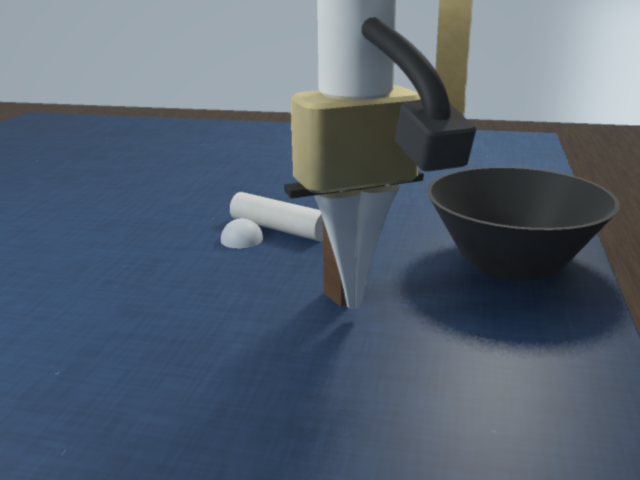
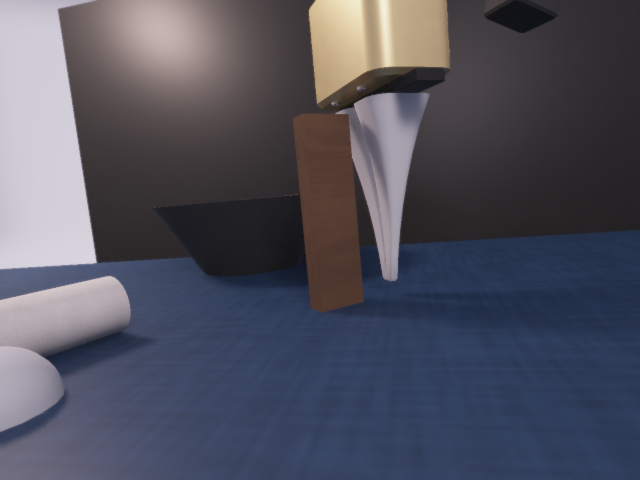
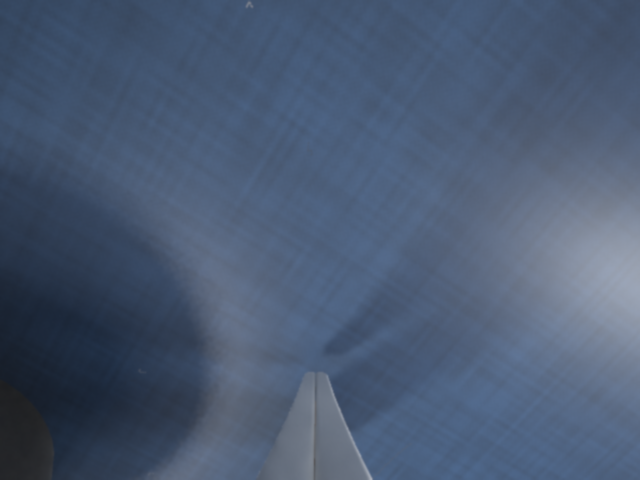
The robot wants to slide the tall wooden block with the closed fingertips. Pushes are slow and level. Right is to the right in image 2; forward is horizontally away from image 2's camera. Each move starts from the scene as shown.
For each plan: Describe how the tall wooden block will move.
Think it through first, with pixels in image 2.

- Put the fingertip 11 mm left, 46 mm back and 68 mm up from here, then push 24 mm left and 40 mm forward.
Center of mass: [329, 212]
Path: [372, 156] to [320, 166]
The push is 76 mm up, and the edge of the base is 6 mm past the center of mass.
Tipping takes table friction over about 0.1, and most tables have more.
Answer: It starts to tip over.

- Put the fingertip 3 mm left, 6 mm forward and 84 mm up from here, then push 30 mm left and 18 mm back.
Center of mass: [329, 212]
Path: [372, 133] to [319, 134]
The push is 93 mm up, and the edge of the base is 14 mm past the center of mass.
Tipping takes table friction over about 0.2, and most tables have more.
Answer: It starts to tip over.
